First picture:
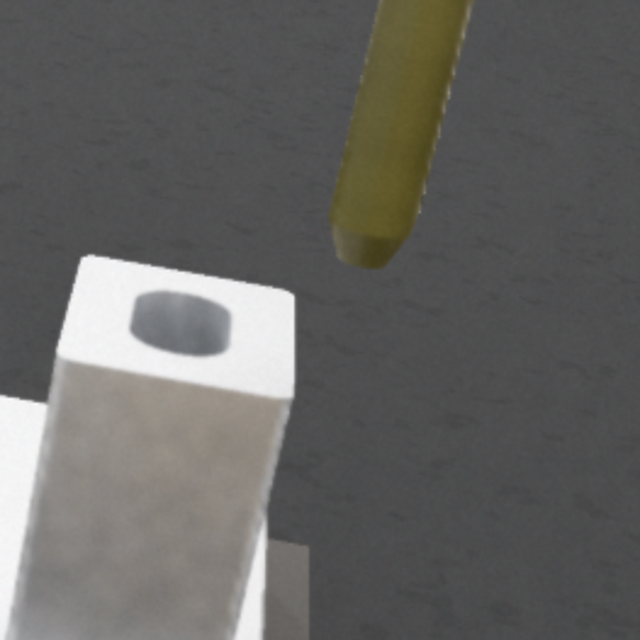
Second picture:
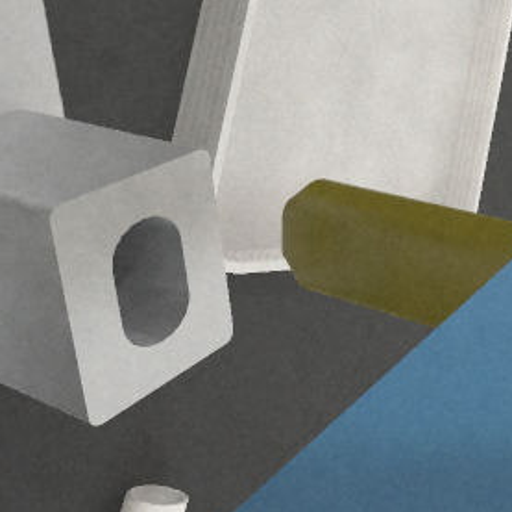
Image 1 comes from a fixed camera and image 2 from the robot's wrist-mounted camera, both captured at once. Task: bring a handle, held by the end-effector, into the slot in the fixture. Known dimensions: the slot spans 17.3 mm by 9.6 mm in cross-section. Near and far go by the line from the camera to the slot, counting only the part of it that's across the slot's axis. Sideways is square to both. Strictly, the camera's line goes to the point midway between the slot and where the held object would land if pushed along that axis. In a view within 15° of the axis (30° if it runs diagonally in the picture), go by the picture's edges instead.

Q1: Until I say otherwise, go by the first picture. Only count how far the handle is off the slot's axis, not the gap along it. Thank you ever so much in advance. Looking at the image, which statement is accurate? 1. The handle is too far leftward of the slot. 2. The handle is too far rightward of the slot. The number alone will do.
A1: 2
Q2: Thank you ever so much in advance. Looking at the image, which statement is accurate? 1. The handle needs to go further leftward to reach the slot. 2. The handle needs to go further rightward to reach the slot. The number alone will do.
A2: 1
